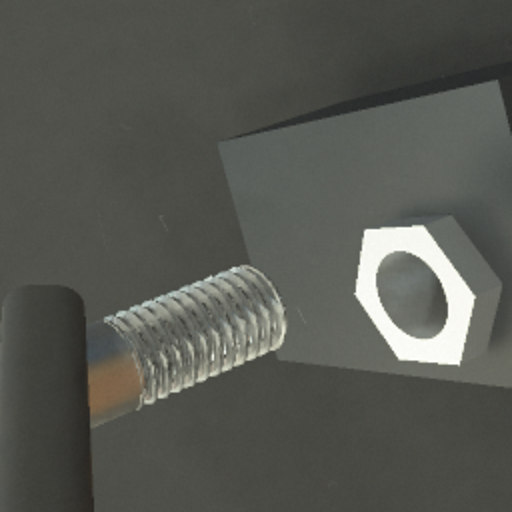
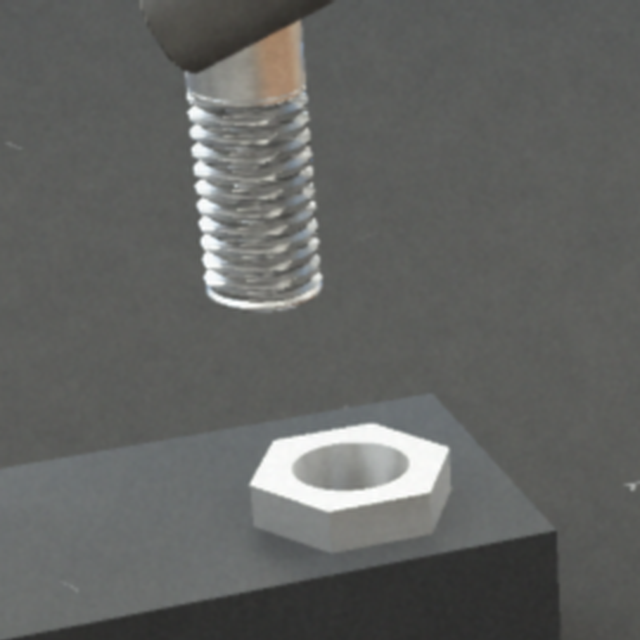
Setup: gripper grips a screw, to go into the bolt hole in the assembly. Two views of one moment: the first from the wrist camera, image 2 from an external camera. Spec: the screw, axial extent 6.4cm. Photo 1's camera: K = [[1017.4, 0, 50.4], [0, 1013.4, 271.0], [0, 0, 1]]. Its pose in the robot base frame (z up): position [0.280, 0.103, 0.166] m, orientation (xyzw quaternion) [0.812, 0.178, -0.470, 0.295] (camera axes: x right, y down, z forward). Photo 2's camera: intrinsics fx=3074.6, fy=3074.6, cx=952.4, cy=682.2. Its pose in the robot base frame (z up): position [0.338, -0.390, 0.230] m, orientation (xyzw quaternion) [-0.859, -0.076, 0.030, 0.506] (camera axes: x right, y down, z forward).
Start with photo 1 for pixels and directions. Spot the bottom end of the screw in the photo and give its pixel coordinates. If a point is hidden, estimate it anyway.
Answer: [259, 306]
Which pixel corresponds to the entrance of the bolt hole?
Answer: [410, 295]
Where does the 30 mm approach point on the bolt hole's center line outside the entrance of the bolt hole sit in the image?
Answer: [276, 353]
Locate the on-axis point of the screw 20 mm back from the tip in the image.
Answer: [164, 345]
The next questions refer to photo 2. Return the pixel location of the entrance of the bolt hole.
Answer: [350, 466]
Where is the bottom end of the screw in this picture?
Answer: [264, 291]
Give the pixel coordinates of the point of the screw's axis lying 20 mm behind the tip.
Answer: [252, 152]
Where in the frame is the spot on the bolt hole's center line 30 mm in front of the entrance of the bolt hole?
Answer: [335, 265]
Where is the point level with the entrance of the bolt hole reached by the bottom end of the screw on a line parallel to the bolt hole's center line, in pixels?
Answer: [279, 458]
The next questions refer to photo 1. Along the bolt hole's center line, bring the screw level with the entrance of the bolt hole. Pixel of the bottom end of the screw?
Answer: [369, 261]
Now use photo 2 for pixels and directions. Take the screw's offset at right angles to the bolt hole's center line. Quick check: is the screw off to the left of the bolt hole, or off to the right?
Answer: It's off to the left.
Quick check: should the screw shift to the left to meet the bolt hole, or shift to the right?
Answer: It should shift to the right.
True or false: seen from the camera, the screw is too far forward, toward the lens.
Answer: False
